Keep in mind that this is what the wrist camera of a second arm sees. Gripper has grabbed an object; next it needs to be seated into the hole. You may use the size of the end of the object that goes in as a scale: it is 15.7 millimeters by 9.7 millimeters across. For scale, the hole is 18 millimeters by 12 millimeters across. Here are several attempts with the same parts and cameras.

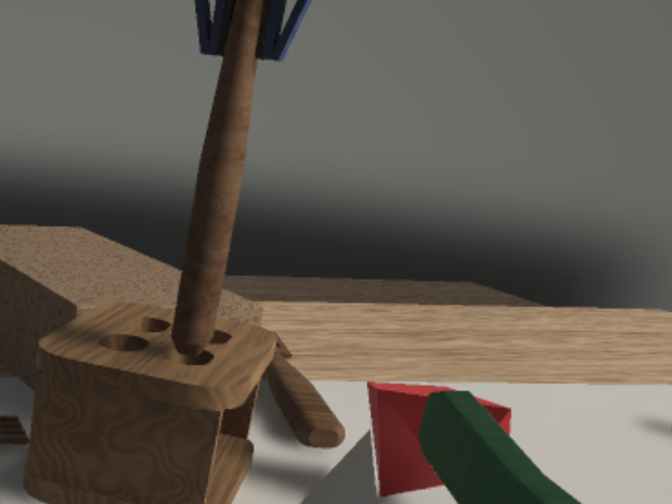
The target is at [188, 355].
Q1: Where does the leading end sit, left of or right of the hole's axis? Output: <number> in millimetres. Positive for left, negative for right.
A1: 0.0
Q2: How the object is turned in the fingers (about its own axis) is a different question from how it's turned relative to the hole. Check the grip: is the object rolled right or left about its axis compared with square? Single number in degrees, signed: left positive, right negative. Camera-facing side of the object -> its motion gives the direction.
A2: 0
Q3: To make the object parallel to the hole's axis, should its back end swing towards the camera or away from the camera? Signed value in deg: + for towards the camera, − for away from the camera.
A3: 0
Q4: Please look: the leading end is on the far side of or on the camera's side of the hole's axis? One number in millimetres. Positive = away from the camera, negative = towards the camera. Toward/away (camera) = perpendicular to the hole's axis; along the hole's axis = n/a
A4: 0.0

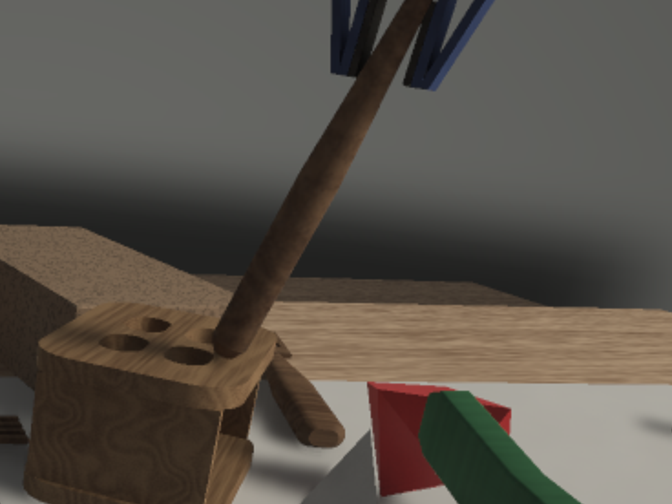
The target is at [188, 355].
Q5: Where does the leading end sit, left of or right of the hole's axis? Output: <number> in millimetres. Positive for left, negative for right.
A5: -8.8
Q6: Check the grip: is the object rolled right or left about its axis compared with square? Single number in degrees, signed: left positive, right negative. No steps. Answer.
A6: -16
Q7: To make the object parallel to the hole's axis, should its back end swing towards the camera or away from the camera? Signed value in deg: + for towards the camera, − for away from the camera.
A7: -9

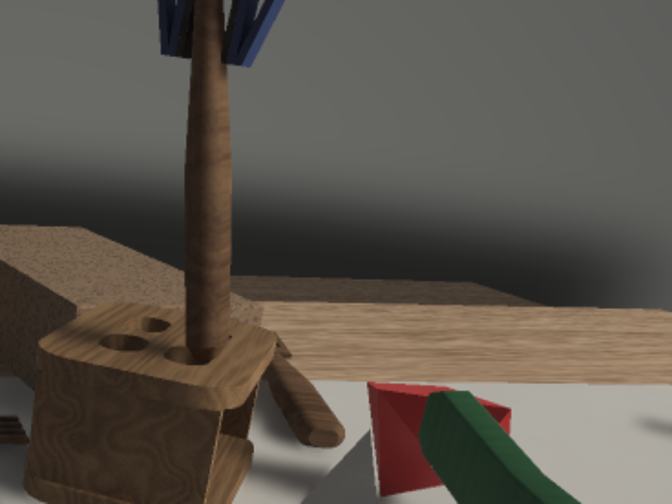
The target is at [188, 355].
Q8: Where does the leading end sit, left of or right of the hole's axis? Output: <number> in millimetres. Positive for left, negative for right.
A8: -4.7
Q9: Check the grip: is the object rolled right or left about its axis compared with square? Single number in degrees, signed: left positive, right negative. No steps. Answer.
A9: -5
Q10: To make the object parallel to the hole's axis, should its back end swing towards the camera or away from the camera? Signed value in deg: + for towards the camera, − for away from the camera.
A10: 1

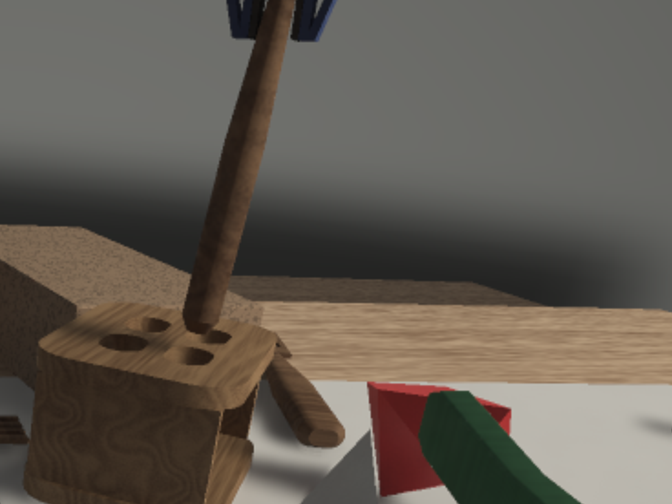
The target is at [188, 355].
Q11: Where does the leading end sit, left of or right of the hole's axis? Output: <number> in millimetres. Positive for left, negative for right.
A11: -1.0
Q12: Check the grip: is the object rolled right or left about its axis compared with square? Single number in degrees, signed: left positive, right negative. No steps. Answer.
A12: -8
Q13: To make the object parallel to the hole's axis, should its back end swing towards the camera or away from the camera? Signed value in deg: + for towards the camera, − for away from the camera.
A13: -1
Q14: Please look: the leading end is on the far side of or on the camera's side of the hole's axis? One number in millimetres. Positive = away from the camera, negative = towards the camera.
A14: 5.1

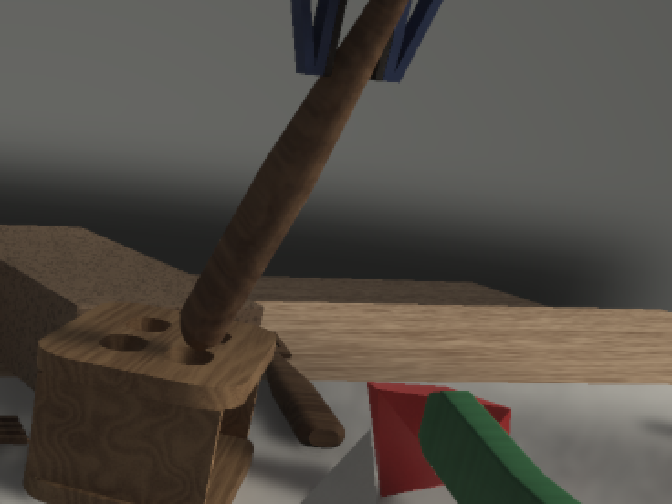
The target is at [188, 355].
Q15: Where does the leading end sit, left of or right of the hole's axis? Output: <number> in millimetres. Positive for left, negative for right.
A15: -0.2
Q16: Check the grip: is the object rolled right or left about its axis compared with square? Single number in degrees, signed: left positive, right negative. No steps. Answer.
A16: -9
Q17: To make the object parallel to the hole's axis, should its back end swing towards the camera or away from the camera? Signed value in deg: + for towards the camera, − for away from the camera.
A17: -14
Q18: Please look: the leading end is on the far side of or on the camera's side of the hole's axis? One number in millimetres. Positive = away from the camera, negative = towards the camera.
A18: 1.7

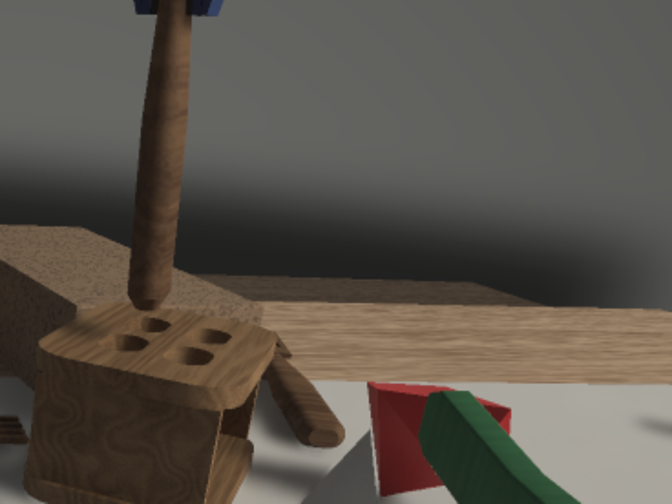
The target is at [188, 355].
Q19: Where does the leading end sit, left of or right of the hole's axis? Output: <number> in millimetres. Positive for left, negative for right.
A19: 12.8
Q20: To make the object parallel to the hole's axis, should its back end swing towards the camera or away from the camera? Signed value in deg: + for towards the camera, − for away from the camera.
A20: -3
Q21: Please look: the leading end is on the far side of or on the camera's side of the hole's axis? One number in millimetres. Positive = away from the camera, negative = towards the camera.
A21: 8.8

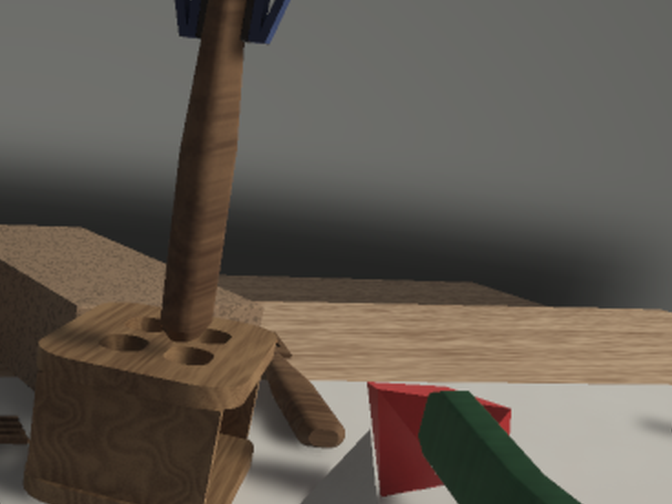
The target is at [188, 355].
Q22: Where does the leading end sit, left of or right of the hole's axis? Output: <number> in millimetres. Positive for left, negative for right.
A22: 2.0
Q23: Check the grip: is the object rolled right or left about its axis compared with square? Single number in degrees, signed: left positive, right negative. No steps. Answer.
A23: 24
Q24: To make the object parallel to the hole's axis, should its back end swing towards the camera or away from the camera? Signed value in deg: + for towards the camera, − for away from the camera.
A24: -9
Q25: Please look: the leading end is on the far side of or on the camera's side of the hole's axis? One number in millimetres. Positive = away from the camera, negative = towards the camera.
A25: 0.3

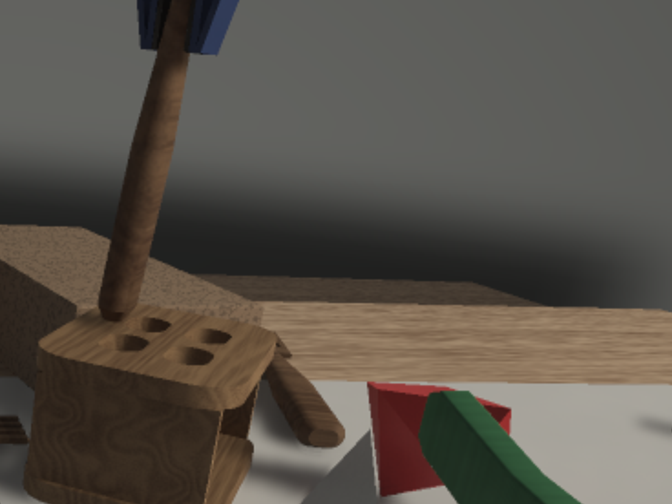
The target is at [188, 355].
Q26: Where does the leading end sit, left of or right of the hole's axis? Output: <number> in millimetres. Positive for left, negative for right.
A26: 21.7
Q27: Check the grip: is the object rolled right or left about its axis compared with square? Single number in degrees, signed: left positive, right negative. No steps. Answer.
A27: -26
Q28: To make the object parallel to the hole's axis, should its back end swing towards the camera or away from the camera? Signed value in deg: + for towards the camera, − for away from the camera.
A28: -3
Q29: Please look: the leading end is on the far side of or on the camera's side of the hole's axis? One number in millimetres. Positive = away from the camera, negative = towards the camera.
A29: 22.8
